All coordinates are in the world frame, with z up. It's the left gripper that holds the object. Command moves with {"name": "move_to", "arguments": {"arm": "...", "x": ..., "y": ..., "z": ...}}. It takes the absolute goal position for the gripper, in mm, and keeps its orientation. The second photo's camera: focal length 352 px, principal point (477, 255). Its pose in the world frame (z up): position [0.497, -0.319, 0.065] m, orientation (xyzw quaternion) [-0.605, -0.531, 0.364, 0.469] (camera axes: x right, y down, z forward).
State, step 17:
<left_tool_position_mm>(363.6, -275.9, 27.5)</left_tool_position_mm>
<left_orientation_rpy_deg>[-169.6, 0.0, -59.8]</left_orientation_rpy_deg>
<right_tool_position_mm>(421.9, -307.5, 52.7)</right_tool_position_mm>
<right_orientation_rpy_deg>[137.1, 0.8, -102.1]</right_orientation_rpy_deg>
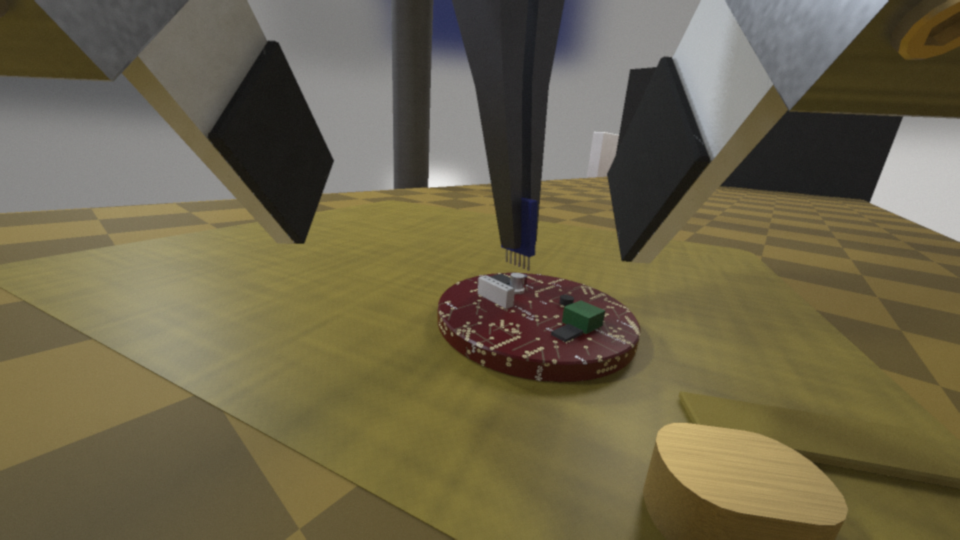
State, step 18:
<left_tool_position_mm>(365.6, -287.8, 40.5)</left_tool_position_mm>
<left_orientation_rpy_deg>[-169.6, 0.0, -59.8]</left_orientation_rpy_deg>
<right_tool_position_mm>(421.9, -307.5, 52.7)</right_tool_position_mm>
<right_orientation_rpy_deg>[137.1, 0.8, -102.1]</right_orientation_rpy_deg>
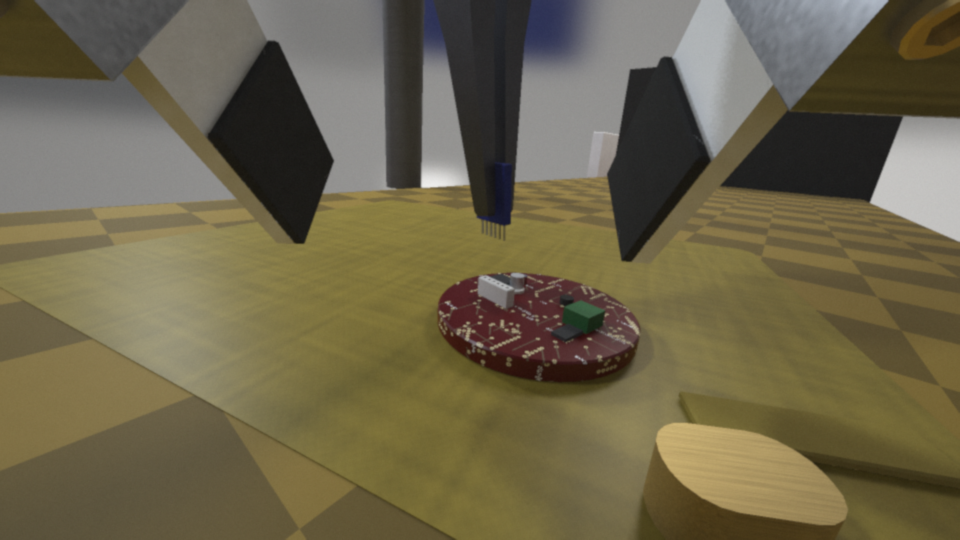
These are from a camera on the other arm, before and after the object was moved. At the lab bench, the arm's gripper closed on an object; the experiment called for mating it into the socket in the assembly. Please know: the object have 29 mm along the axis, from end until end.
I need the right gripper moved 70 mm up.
{"name": "move_to", "arguments": {"arm": "right", "x": 421.9, "y": -307.5, "z": 122.7}}
